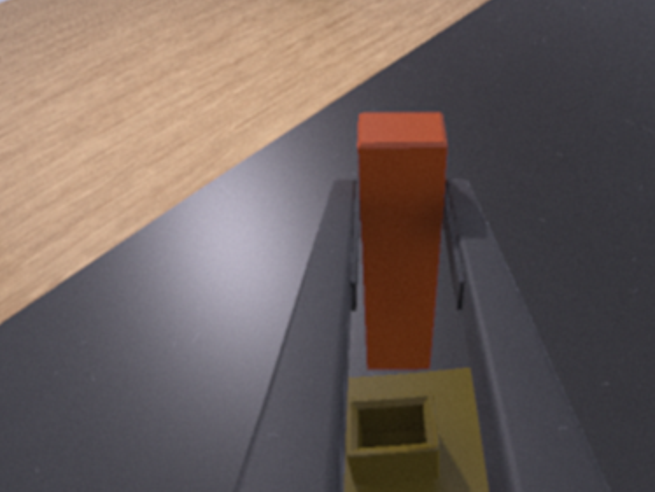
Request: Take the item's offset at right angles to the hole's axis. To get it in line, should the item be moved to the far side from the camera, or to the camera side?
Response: To the camera side, 10.4 mm.
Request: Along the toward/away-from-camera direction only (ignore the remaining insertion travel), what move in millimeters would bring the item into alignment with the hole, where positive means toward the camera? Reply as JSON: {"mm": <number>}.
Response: {"mm": 10.4}
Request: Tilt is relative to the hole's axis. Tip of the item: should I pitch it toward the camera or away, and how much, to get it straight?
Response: Toward, 4°
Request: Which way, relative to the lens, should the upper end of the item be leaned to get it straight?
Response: Away from the lens
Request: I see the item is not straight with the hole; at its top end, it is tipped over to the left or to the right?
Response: It is tipped to the right.
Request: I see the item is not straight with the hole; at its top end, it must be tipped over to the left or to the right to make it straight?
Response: It must be tipped to the left.
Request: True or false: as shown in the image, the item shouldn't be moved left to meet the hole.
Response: False
